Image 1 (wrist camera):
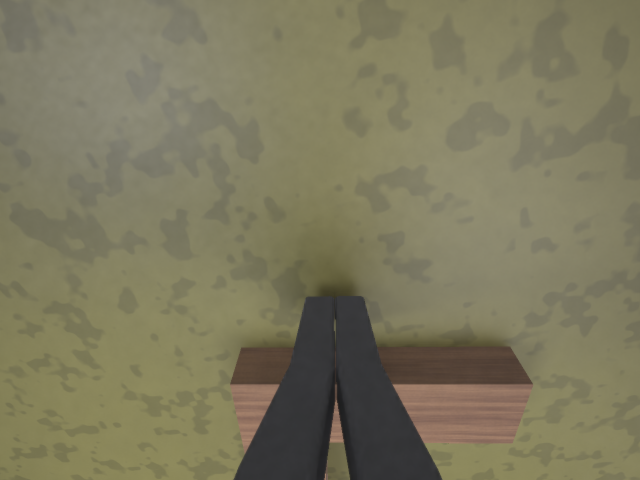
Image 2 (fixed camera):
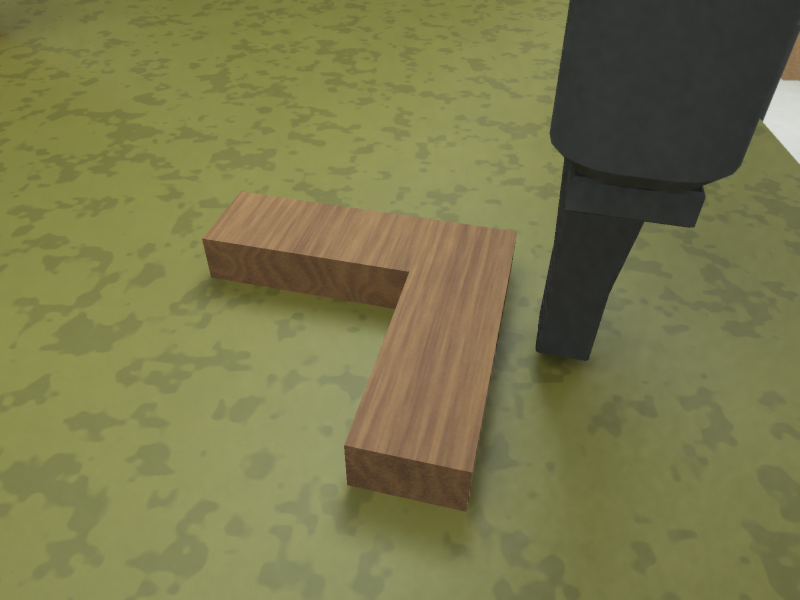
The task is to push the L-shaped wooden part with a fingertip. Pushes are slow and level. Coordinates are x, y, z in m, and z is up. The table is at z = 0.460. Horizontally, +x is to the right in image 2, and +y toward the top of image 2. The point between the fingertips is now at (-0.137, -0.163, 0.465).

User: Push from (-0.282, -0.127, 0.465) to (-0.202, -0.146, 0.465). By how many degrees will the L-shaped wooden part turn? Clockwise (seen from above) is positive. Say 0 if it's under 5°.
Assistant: 0
